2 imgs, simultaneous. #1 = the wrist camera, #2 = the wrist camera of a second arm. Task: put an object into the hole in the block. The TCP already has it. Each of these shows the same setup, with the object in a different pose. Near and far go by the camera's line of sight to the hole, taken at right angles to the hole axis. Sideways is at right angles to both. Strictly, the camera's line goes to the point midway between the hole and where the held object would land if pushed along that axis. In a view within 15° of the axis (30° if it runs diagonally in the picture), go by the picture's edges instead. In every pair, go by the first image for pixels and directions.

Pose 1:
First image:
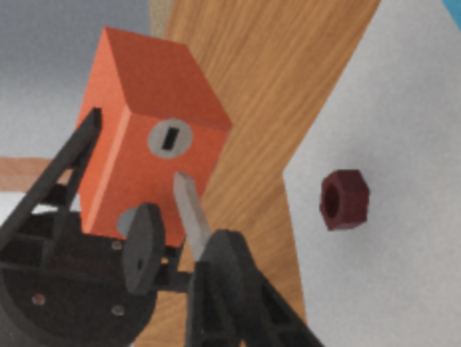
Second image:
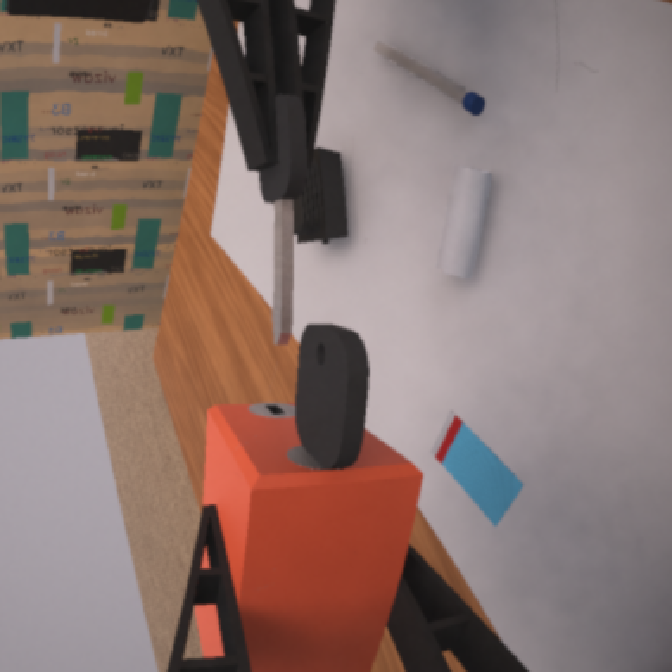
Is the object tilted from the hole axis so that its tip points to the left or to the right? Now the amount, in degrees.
0 degrees
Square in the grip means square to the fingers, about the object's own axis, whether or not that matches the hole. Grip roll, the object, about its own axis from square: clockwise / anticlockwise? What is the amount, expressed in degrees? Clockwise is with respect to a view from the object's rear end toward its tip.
clockwise, 11 degrees
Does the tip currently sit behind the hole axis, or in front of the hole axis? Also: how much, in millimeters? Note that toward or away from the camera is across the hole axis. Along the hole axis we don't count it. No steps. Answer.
behind, 1 mm
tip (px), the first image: (180, 175)
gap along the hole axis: 16 mm

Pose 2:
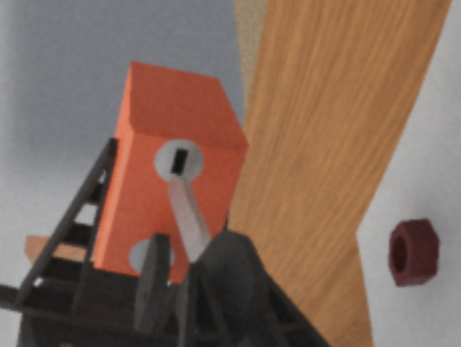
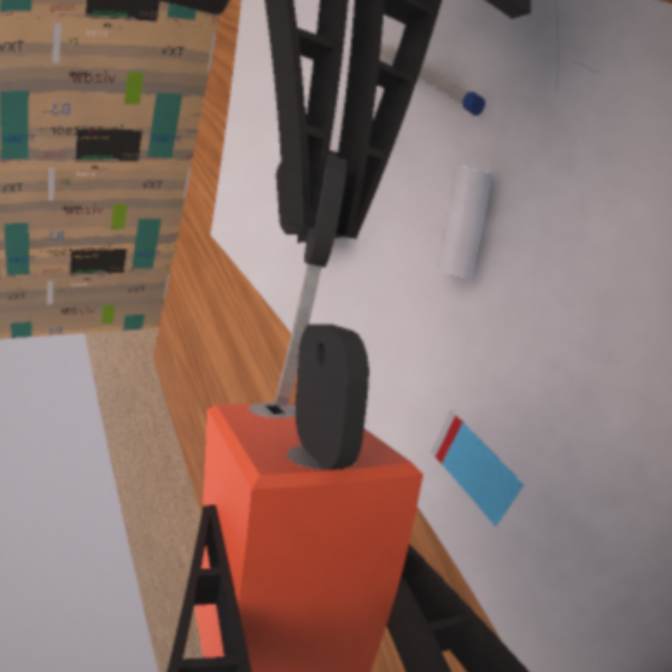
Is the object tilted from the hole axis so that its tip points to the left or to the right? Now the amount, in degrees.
left, 7 degrees
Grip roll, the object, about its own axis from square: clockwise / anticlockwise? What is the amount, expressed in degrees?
clockwise, 24 degrees
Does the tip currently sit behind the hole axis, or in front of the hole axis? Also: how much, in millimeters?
behind, 4 mm
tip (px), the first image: (176, 178)
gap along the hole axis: 2 mm

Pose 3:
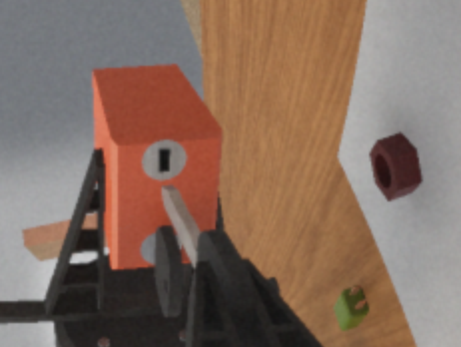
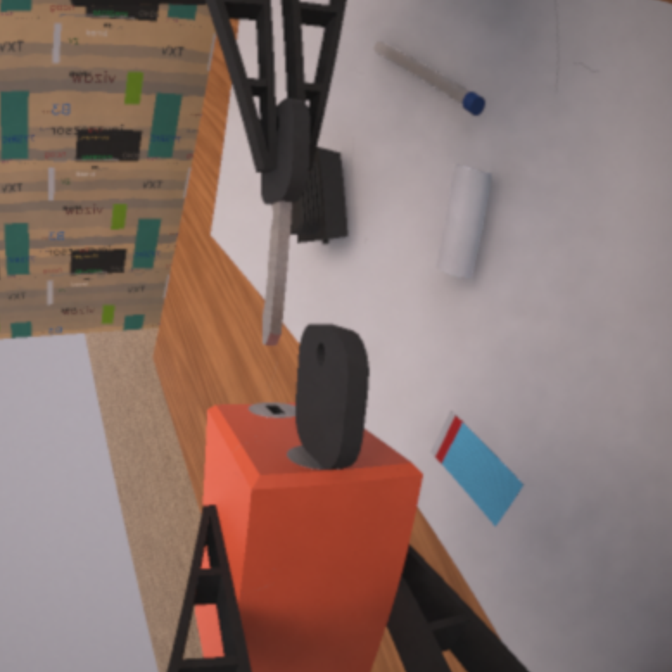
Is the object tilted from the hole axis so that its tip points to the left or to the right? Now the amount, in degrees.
left, 4 degrees
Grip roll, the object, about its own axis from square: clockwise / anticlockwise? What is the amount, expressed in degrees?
anticlockwise, 5 degrees
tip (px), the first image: (166, 188)
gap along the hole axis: 16 mm

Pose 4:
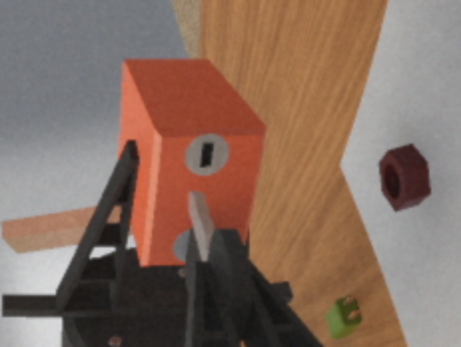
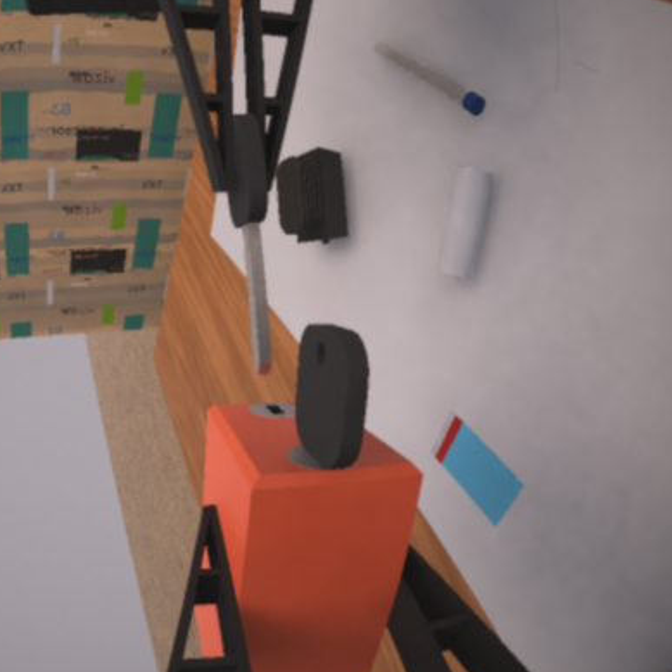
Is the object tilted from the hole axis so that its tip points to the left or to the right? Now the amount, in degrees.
right, 3 degrees
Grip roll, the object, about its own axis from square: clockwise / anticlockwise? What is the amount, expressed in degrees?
clockwise, 1 degree
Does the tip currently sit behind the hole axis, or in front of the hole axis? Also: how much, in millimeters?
behind, 3 mm
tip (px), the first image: (194, 194)
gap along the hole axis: 10 mm

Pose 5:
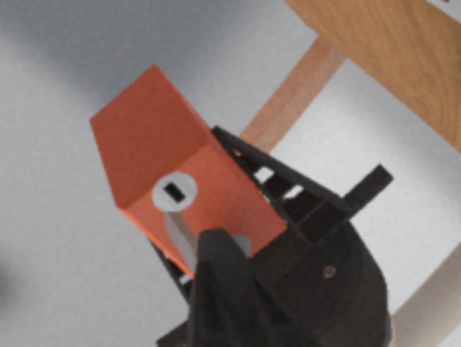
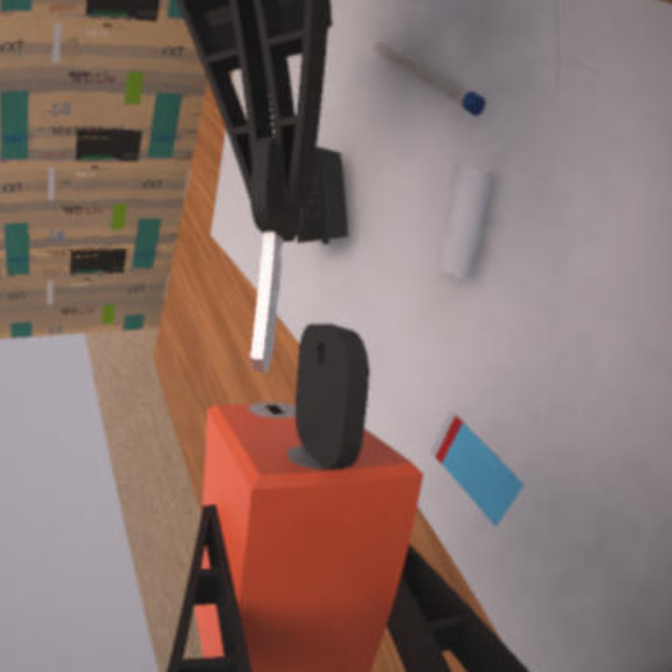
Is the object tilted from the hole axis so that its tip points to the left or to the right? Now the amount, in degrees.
left, 5 degrees
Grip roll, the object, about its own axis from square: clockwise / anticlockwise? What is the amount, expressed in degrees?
anticlockwise, 5 degrees
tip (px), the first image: (169, 215)
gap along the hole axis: 9 mm
